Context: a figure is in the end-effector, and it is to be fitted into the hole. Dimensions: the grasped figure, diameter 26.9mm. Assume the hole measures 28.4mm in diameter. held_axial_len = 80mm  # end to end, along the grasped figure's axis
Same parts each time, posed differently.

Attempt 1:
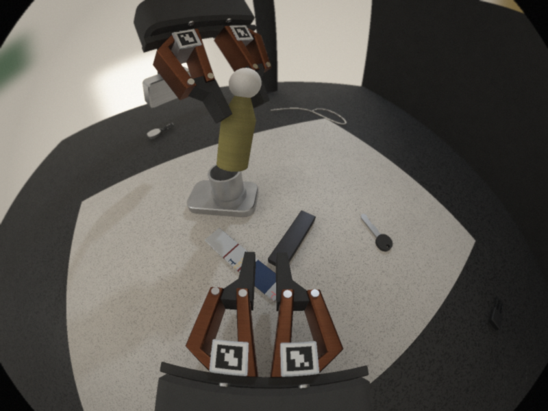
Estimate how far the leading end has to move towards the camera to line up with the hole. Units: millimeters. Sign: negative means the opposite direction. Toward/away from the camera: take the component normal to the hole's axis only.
-16.0
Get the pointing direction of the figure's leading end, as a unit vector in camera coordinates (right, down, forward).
[-0.20, 0.82, 0.53]
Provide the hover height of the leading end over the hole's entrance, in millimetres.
15.9

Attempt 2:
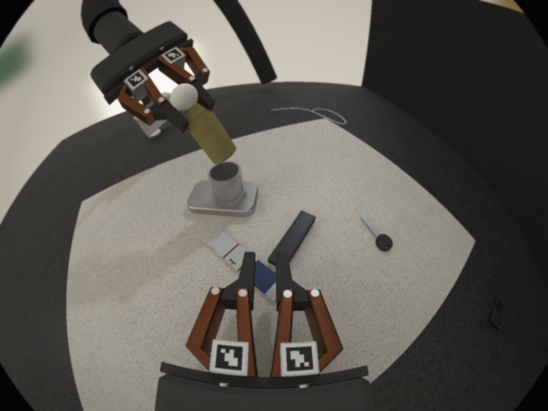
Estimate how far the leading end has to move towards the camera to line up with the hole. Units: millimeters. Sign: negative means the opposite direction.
11.1
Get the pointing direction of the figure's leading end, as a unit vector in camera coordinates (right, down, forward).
[0.41, 0.62, 0.67]
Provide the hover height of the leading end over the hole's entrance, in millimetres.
10.6

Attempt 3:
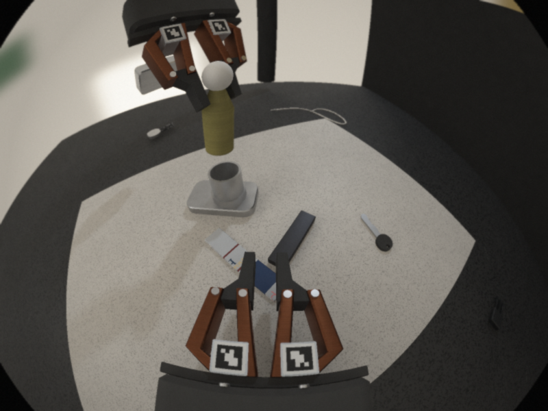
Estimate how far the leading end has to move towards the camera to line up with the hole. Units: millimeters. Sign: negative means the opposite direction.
10.4
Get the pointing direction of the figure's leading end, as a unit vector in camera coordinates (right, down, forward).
[-0.12, 0.63, 0.76]
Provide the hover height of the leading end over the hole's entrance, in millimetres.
20.0

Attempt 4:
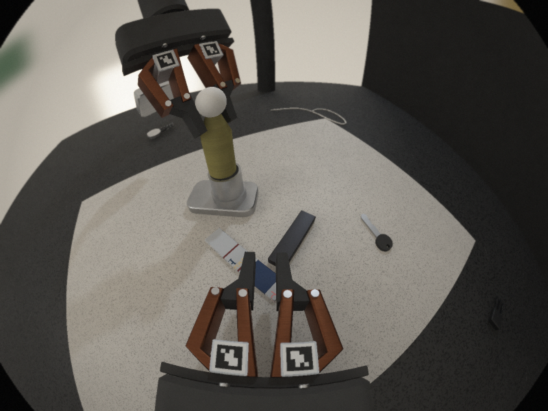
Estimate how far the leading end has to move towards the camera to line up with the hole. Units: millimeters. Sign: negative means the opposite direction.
1.6
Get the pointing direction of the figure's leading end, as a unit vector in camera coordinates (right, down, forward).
[-0.02, 0.65, 0.76]
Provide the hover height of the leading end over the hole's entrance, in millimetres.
0.6
